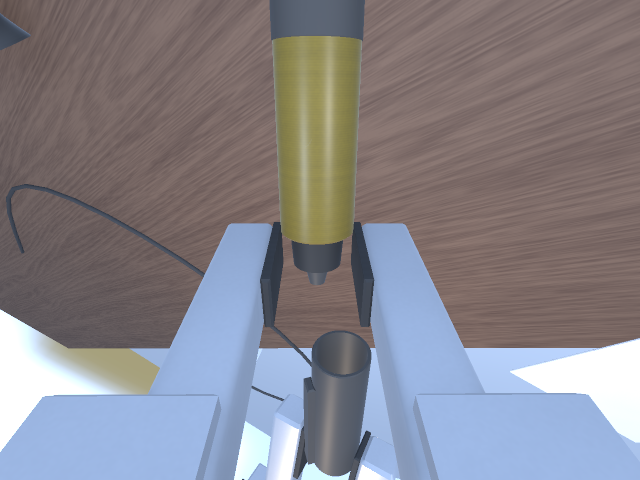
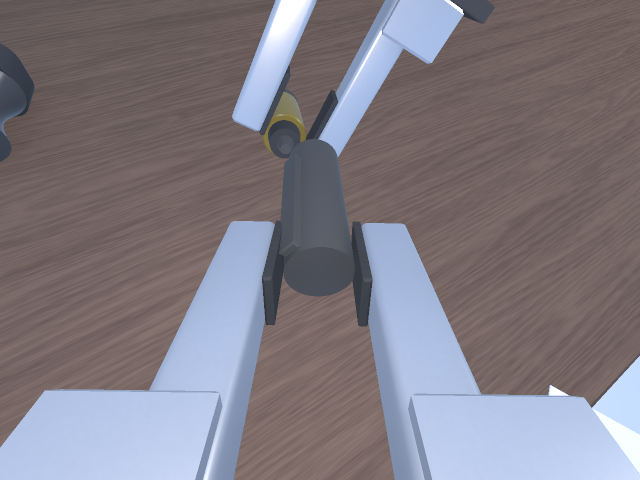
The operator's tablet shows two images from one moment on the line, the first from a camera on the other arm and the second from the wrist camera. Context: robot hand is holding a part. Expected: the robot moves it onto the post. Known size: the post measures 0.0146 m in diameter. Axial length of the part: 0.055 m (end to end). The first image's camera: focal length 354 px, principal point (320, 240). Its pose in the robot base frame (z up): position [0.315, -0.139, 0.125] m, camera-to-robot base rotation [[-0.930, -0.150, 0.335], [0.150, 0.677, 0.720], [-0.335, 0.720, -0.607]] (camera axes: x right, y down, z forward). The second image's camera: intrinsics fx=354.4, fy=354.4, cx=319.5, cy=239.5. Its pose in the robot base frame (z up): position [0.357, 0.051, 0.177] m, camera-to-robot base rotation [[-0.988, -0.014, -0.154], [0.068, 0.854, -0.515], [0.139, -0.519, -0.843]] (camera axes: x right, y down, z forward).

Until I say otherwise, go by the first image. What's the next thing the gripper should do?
Tilt the part's back end 8° towards the camera, pivoting on its leading end. Move the part 7.5 mm left and 6.1 mm away from the camera. Then guide it straight on.
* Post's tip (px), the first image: (317, 281)
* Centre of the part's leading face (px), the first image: (341, 352)
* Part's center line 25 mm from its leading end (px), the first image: (338, 402)
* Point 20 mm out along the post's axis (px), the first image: (317, 337)
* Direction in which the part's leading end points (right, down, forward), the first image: [0.01, -0.85, -0.53]
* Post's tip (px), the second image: (285, 149)
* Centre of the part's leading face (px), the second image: (313, 161)
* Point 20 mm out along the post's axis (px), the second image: (288, 168)
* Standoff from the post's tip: 20.4 mm
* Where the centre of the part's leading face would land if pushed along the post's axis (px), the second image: (308, 142)
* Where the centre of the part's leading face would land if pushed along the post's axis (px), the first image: (343, 293)
